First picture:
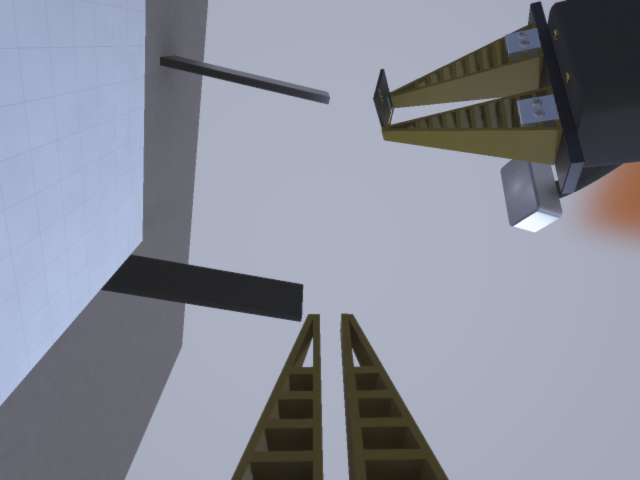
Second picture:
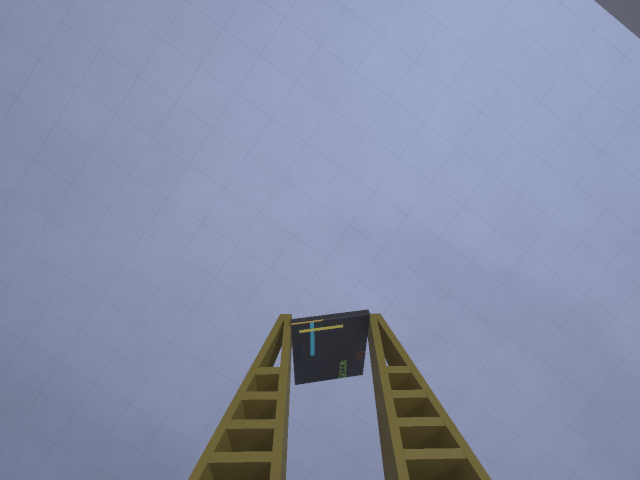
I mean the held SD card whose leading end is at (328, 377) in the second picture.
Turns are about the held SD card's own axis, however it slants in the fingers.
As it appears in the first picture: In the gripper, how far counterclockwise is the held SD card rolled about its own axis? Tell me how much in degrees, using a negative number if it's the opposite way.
-9
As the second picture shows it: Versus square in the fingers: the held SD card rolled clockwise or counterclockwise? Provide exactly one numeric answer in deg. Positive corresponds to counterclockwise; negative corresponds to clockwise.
+9
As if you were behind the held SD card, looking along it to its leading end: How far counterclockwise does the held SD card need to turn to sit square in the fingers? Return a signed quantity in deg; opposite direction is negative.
-9
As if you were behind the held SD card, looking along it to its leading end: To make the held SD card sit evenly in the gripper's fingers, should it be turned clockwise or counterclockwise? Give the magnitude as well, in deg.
9 degrees clockwise
